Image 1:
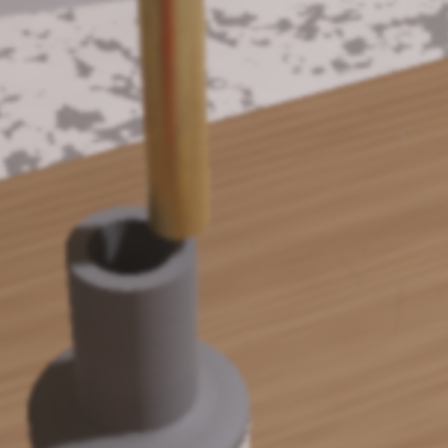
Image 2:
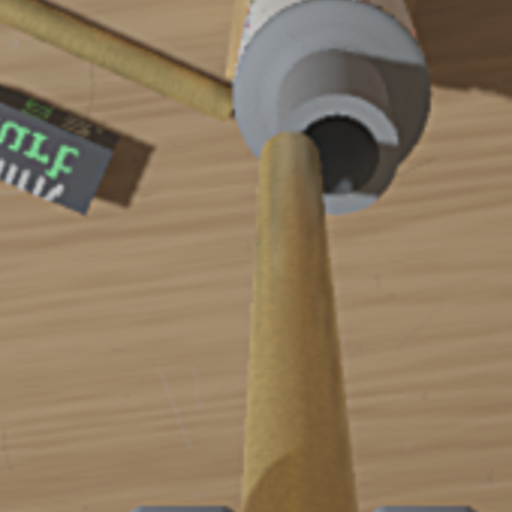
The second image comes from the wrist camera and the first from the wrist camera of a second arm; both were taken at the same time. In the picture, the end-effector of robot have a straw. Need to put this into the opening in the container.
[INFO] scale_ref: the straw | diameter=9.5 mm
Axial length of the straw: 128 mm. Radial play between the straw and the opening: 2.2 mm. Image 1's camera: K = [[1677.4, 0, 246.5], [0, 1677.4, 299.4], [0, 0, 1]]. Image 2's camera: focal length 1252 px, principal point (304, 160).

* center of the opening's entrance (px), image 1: (130, 246)
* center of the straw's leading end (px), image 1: (178, 218)
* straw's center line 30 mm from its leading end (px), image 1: (172, 60)
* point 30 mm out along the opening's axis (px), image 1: (122, 85)
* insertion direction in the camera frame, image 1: [-0.01, 0.75, 0.67]
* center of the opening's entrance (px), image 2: (336, 155)
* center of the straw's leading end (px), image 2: (289, 160)
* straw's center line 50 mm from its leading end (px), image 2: (293, 276)
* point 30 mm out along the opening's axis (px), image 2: (342, 223)
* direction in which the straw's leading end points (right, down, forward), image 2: [-0.02, -0.28, 0.96]
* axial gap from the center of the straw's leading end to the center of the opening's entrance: 4.3 mm
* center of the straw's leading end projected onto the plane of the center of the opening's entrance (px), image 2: (289, 151)
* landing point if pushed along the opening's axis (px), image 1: (178, 240)
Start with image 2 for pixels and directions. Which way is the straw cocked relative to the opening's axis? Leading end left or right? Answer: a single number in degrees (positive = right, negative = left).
-1
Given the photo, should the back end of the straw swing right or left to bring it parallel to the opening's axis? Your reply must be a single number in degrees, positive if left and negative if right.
+1
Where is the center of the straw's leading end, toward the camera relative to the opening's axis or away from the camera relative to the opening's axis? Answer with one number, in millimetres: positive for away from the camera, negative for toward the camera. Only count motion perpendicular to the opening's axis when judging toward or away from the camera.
-0.8
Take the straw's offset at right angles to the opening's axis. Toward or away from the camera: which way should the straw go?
Away from the camera
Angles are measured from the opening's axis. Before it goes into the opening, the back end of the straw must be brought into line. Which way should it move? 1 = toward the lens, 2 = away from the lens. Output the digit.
2
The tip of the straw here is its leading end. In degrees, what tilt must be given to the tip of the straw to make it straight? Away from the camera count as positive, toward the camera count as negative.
-2°
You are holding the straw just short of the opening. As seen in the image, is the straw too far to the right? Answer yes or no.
No
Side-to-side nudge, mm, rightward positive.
7.6 mm
